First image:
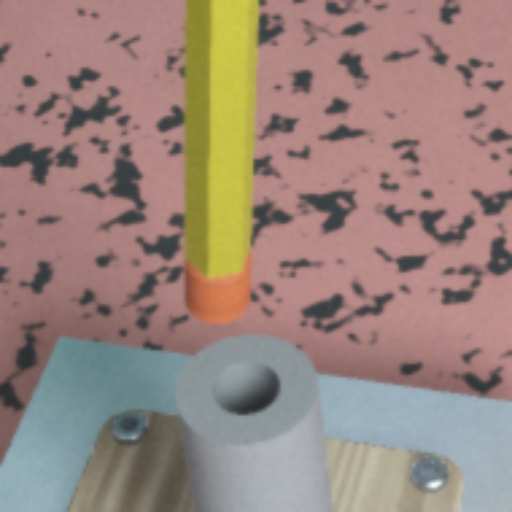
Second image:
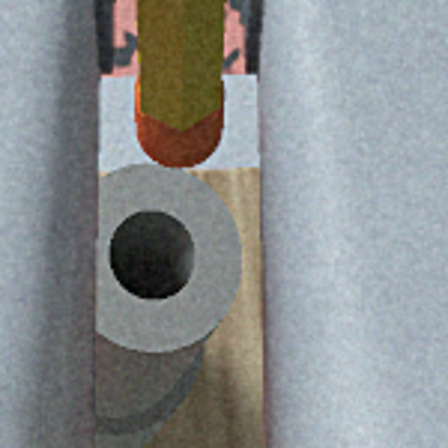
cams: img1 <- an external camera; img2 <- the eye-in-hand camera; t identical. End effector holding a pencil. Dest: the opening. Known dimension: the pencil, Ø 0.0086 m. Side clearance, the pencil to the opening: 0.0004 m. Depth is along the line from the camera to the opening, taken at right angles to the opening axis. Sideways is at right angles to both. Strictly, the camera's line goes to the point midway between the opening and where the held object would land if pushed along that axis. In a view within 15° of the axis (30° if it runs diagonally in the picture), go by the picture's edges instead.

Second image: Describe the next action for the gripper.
Swing the pencil's top 9° to the right, pivoting on its bottom. Shift the pencil 3.0 mm to the right and 5.1 mm toward the viewer. Then push it straight in.
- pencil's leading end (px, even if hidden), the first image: (217, 301)
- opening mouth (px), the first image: (246, 388)
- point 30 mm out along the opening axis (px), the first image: (223, 231)
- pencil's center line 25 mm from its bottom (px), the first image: (219, 175)
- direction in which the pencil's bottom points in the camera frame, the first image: [-0.03, 0.75, 0.66]
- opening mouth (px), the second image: (152, 254)
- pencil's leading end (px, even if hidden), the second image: (179, 130)
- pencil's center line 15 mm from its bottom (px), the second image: (179, 64)
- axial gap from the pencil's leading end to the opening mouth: 23.2 mm
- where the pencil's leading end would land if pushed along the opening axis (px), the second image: (148, 199)
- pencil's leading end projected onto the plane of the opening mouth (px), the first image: (235, 420)
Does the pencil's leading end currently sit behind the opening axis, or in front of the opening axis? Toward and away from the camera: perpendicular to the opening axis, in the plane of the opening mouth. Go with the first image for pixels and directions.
in front
